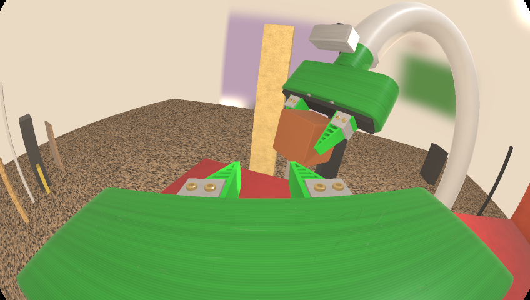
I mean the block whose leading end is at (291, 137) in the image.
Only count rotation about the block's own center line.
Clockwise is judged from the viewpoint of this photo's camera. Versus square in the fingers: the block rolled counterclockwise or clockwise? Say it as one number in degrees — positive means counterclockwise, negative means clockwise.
-2.9

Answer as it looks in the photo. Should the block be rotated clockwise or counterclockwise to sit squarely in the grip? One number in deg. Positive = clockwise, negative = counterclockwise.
-2.9

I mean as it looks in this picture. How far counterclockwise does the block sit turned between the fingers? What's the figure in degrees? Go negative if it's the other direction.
-2.9
